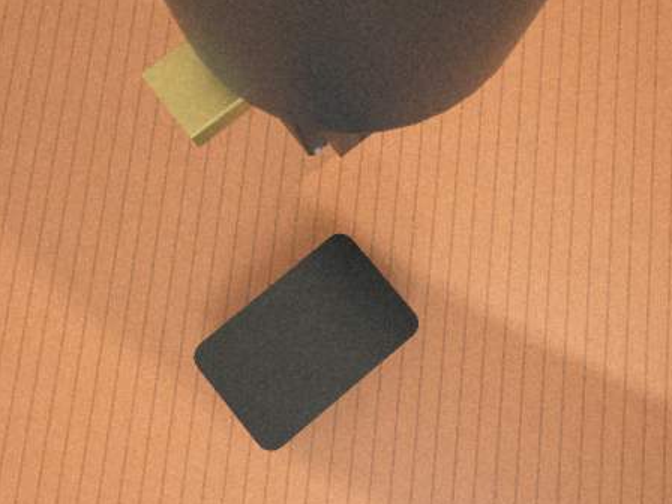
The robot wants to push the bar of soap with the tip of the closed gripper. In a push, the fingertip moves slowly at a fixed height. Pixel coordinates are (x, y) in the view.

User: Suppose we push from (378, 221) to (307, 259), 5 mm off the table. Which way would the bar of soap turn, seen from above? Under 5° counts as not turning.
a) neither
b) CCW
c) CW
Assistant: b
